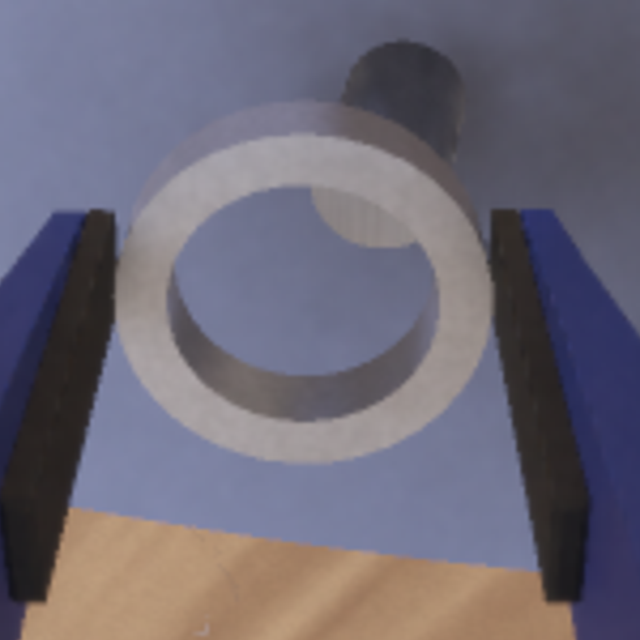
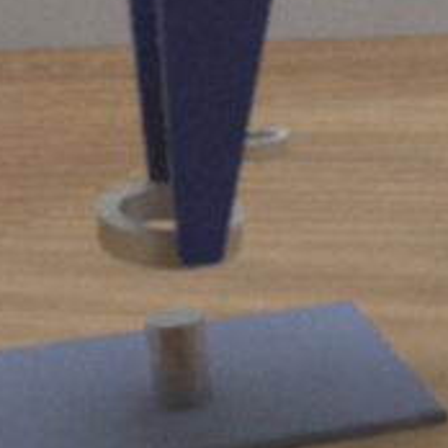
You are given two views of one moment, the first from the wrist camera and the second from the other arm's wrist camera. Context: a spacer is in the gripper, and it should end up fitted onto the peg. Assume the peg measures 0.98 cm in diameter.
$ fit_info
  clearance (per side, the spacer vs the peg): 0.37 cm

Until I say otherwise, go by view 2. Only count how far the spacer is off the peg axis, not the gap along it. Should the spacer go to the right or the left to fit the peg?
It should go to the left.

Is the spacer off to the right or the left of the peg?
It's off to the right.

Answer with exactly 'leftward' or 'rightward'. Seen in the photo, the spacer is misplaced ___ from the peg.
rightward

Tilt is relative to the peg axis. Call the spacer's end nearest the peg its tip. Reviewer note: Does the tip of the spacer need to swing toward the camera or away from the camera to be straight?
The tip needs to swing 9° toward the camera.

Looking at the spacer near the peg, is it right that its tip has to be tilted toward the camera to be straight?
Yes

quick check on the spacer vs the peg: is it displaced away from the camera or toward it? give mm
away from the camera, 3.2 mm

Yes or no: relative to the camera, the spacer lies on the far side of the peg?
Yes

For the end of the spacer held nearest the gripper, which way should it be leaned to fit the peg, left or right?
left

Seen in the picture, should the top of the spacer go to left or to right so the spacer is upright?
left

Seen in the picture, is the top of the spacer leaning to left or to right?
right
